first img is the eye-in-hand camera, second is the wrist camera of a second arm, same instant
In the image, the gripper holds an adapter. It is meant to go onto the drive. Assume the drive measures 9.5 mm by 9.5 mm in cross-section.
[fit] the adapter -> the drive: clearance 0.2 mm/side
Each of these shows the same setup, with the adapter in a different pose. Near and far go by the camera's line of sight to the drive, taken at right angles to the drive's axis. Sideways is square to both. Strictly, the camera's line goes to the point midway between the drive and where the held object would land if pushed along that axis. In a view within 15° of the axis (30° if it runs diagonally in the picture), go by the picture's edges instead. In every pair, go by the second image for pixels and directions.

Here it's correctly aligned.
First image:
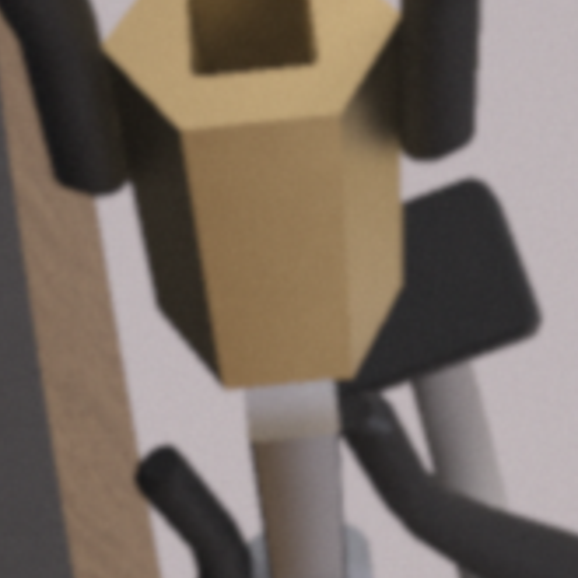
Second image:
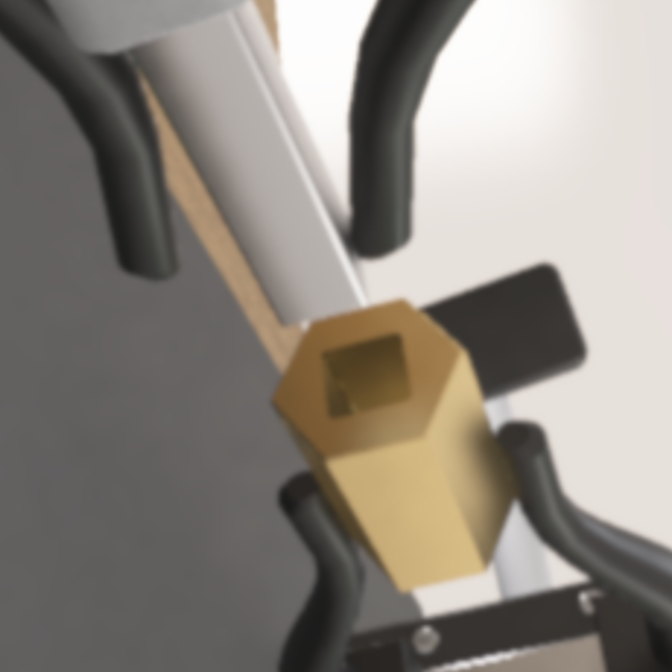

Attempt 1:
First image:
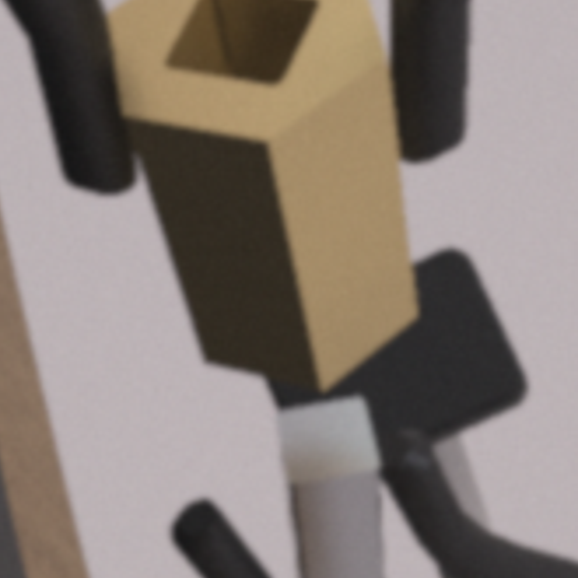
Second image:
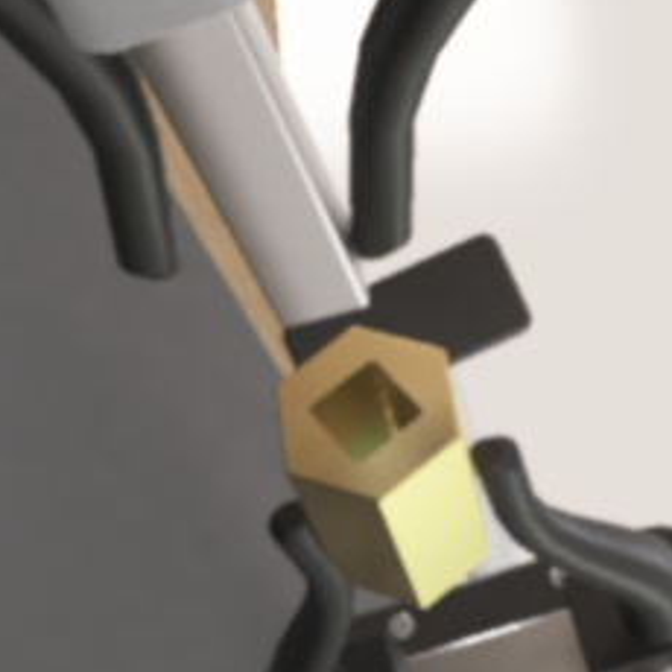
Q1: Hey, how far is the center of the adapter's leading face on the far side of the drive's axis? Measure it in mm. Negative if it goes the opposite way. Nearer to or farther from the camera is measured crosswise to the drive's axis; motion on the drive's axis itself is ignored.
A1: -3.2
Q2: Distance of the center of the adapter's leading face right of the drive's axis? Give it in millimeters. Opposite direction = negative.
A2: -1.8
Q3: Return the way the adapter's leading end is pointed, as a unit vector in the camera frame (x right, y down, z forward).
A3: [-0.22, -0.40, -0.89]

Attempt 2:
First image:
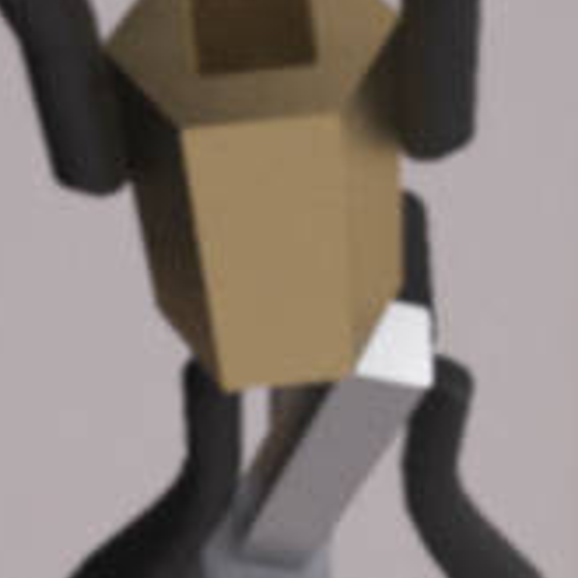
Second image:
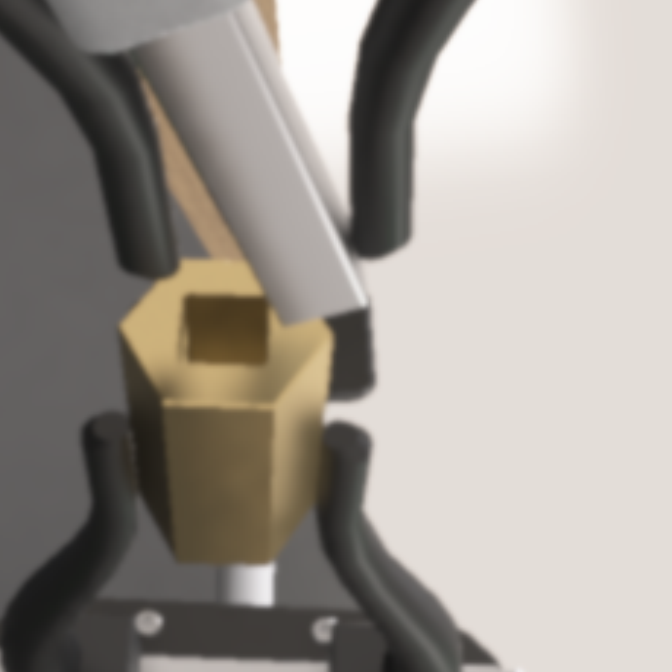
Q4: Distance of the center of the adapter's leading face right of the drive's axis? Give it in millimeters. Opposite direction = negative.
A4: -11.3
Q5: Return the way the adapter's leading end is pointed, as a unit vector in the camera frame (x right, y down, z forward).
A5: [0.04, -0.51, -0.86]

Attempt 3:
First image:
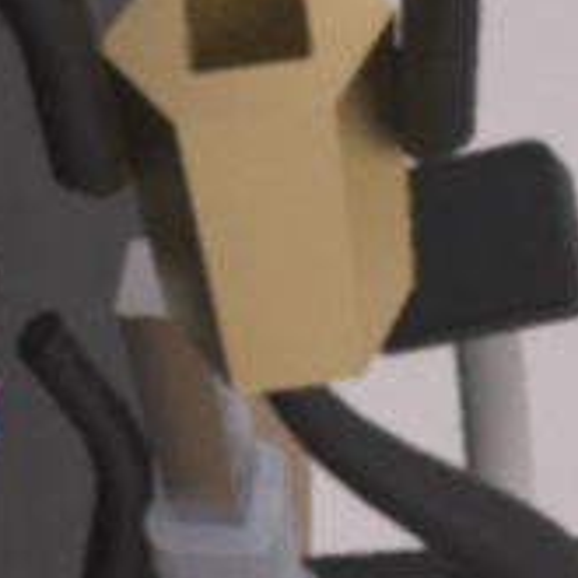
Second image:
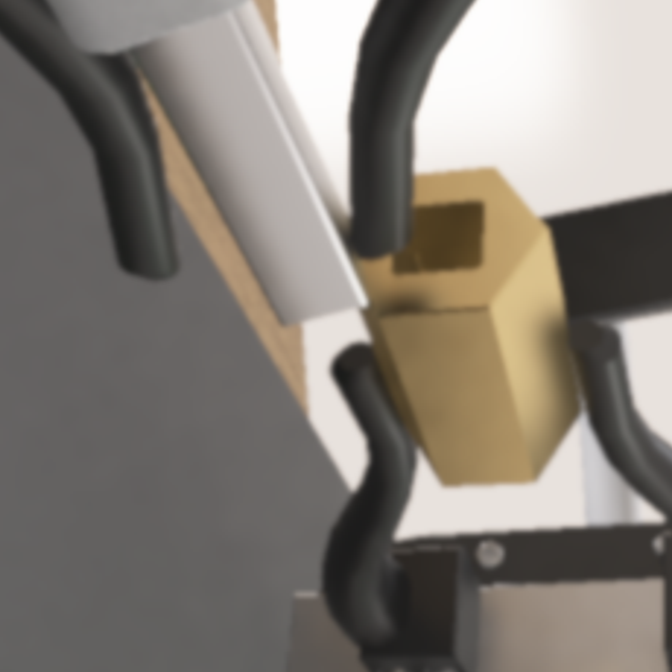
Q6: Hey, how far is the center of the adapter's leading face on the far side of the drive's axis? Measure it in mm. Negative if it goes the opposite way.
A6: +2.2
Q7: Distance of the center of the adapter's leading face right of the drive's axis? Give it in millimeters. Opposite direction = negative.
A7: +13.3
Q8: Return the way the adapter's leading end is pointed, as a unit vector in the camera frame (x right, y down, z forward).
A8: [-0.27, -0.49, -0.83]
